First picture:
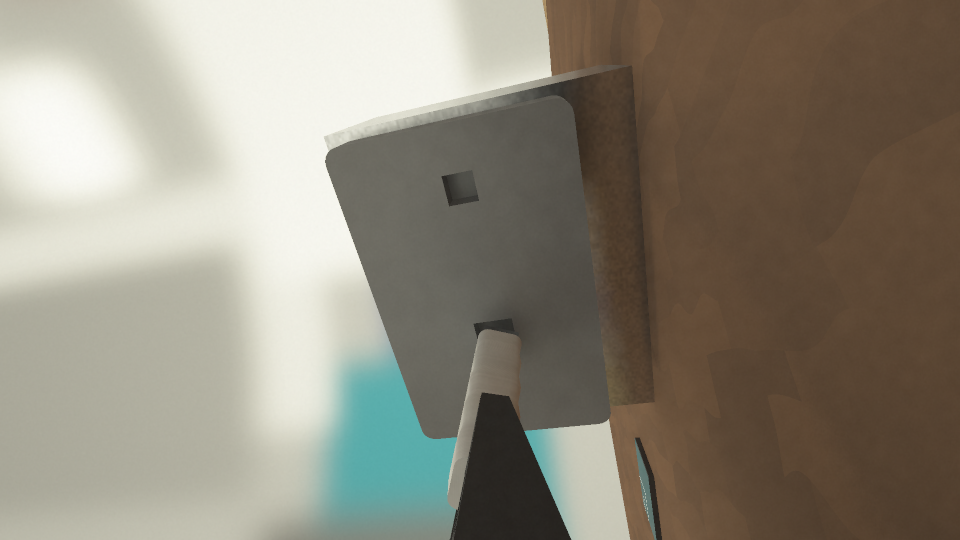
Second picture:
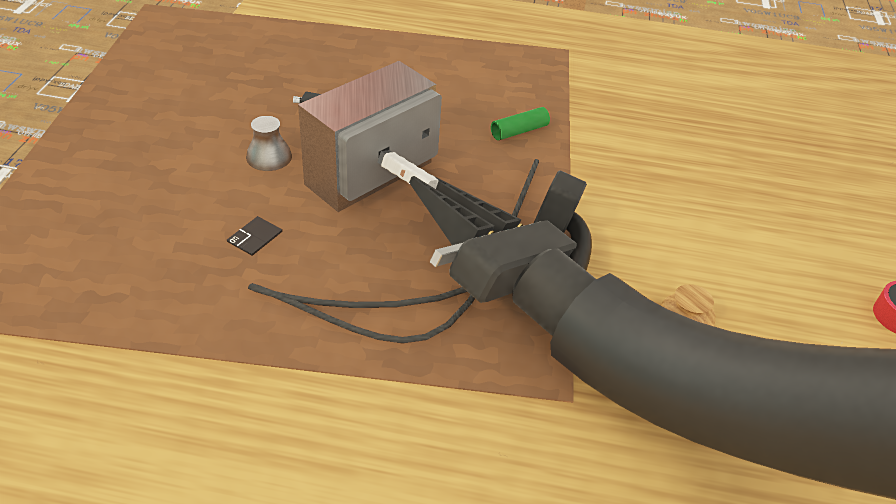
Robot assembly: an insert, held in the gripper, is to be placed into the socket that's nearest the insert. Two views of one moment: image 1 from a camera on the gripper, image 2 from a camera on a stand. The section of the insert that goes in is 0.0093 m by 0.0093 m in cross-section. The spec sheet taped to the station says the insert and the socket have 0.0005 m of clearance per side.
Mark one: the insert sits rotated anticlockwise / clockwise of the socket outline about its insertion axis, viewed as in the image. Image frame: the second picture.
clockwise
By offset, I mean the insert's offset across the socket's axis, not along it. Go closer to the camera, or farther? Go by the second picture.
Farther.
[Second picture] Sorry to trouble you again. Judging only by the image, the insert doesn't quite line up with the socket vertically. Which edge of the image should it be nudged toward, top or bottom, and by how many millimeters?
Top, 1.3 mm
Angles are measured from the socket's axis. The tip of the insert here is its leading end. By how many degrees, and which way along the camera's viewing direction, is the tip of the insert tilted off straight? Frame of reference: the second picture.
4° toward the camera
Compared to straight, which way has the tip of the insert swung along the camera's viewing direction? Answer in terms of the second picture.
Toward the camera
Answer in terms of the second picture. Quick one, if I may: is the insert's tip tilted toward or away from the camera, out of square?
Toward
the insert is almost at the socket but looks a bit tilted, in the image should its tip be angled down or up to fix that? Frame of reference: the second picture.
its tip should be angled up.
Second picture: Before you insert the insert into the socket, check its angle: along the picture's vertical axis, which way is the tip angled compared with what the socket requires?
Down
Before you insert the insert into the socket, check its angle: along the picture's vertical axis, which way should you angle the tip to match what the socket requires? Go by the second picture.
Up
